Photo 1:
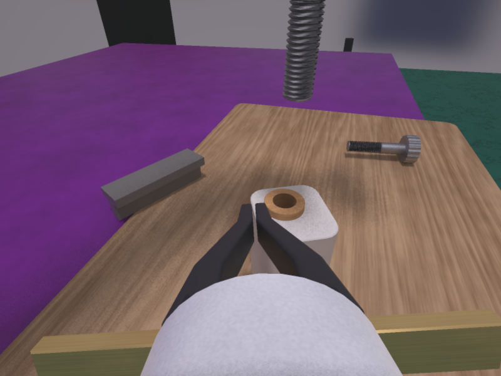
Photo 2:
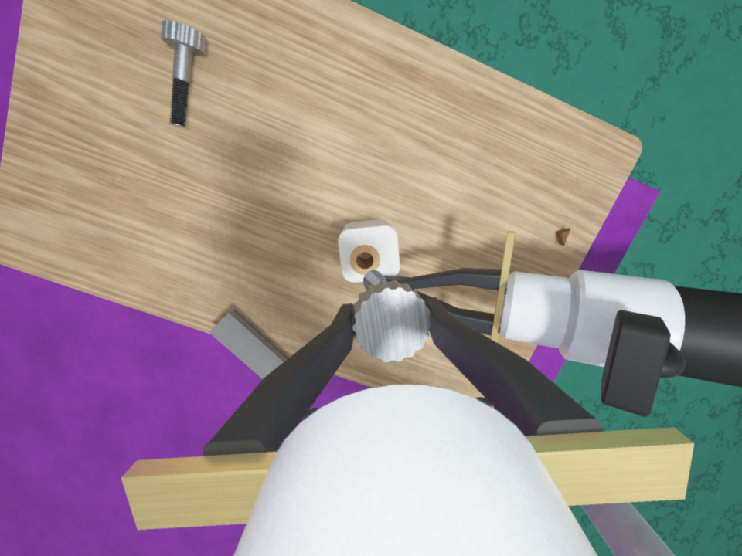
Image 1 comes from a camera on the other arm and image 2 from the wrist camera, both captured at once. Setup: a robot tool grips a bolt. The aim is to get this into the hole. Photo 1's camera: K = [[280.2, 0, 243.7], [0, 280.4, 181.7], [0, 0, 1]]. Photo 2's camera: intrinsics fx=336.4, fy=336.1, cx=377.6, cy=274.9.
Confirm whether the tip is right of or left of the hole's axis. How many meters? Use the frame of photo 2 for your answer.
Right, 0.0064 m

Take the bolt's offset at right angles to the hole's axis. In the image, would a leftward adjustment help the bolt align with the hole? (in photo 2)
Yes

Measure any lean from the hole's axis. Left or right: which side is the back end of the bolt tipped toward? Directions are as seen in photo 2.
Right

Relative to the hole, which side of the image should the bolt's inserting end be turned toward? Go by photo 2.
Right

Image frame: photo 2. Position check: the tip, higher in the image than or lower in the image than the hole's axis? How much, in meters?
Higher, 0.0006 m

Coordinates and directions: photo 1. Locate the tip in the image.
[297, 96]

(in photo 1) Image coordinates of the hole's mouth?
[284, 200]

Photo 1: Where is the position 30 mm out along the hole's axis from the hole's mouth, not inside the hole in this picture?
[287, 164]

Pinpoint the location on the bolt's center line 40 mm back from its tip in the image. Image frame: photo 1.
[306, 7]

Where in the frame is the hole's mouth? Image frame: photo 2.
[364, 260]

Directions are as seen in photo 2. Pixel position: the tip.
[373, 280]

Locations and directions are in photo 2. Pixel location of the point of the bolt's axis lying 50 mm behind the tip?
[382, 301]

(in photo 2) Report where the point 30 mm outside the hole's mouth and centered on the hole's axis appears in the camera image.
[364, 267]

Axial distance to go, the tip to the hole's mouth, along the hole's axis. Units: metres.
0.0761 m

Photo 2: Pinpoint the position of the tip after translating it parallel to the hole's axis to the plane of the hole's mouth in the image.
[371, 260]

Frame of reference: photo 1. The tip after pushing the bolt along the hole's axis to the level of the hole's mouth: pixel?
[287, 206]
